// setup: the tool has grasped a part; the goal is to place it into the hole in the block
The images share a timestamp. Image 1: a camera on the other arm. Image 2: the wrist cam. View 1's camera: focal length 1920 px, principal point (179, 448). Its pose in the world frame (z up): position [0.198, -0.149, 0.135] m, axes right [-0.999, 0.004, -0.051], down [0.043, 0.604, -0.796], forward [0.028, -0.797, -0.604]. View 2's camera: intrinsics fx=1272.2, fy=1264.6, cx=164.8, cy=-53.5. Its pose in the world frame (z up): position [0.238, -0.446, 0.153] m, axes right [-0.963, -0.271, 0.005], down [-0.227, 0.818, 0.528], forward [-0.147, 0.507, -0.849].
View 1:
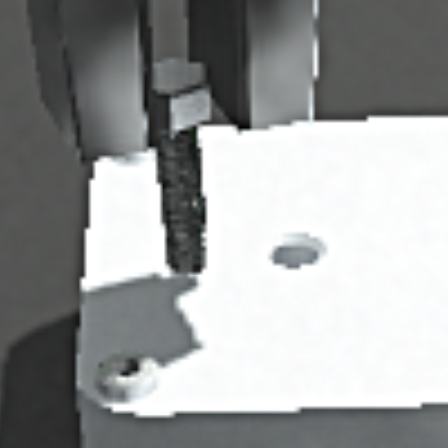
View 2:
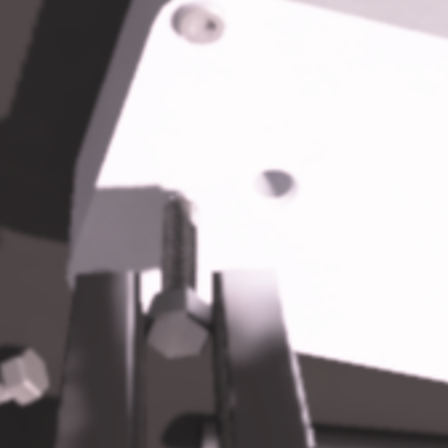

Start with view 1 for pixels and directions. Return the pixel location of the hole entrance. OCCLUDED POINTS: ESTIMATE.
(293, 250)

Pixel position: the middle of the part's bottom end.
(188, 264)

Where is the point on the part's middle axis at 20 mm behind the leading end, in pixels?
(172, 100)

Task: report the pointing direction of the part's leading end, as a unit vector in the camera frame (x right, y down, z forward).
[0.09, 0.79, 0.61]

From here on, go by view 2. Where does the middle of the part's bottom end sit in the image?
(181, 207)

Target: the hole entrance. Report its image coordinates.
(272, 188)

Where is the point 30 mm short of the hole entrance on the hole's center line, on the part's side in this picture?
(292, 363)

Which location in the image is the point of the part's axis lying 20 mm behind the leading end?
(177, 319)

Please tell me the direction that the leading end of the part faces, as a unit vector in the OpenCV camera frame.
[0.03, -0.52, 0.85]

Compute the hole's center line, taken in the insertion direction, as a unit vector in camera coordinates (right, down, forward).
[0.00, -0.53, 0.85]

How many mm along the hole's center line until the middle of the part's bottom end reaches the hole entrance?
1.8 mm

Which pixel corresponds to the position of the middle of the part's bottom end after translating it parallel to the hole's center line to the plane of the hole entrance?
(180, 198)

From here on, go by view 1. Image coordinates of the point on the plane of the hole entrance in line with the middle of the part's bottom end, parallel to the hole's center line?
(189, 278)

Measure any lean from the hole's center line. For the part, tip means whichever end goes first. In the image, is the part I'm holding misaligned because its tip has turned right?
Yes

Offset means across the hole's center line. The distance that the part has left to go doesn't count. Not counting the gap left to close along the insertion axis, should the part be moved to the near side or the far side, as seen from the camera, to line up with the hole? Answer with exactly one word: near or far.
far

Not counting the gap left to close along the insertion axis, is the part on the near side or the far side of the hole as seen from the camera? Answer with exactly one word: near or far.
near

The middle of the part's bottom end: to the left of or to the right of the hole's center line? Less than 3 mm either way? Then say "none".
left

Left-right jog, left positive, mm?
-11.6 mm

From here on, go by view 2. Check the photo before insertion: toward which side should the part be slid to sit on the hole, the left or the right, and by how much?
The right, 12.7 mm

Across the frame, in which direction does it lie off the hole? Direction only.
left
